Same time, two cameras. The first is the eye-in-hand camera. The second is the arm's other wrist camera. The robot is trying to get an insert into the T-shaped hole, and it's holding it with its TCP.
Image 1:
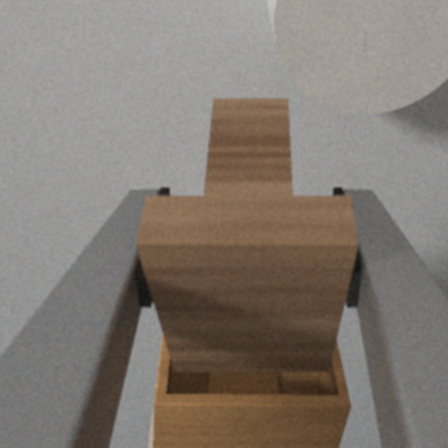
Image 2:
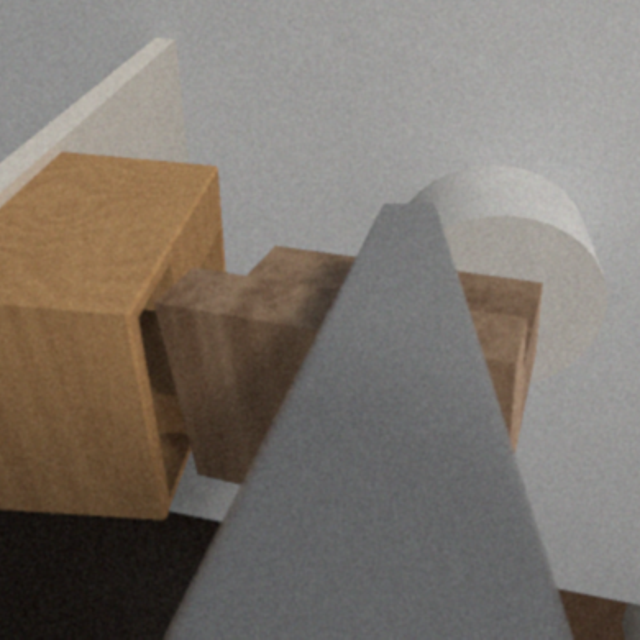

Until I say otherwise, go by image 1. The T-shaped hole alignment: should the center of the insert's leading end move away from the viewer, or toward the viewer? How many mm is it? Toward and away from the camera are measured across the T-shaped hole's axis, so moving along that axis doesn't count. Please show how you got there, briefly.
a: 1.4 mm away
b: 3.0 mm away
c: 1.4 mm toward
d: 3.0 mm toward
Image 1: leading end at [253, 300], T-shaped hole at [250, 324]
Image 2: leading end at [235, 330], T-shaped hole at [193, 333]
Let g be the gap along the axis, d the offset away from image 1's camera, and s the offset to the right in image 1
s ≈ -0.2 mm
In image 1 it looks 4.8 mm out along the axis: 0.65 g + 0.76 d = 4.8
In image 2 it looks 5.8 mm out along the axis: 0.96 g + 0.22 d + 0.15 s = 5.8
Solving: g = 5.8 mm, d = 1.4 mm
Answer: c

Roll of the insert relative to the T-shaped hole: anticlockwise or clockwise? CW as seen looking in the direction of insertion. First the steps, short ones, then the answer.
Across its leading end, its midline runs from [183, 300] to [323, 300]
Matched to the T-shaped hole, that would run from [182, 303] to [322, 296]
So it's rolled about 3° clockwise
Answer: Clockwise

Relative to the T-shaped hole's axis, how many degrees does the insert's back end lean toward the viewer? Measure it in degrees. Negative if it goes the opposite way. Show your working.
Leading end at [253, 300]
30 mm back along its center line: [250, 216]
If it were straight, that would be at [268, 184]
The difference has a component of 27.7 px toward the viewer
At about 3.35 px/mm, that's 27.7 / 3.35 = 8.3 mm
Its back end leans asin(8.3 / 30) = 16° that way, so its leading end points away from the viewer
Answer: 16

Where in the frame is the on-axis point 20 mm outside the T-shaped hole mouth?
[260, 254]

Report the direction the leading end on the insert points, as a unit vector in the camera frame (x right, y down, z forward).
[0.00, 0.71, 0.71]

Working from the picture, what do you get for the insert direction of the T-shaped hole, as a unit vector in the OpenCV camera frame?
[-0.11, 0.87, 0.49]

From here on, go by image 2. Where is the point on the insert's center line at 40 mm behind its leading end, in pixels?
[496, 375]

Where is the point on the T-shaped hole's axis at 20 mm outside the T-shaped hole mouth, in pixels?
[328, 343]

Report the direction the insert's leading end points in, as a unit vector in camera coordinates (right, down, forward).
[-0.96, -0.13, 0.23]

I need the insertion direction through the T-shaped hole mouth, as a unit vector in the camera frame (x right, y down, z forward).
[-0.99, -0.09, -0.05]

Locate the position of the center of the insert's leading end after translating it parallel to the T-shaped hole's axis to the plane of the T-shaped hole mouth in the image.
[196, 327]

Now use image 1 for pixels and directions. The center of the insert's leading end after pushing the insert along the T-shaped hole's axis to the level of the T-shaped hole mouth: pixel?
[250, 318]
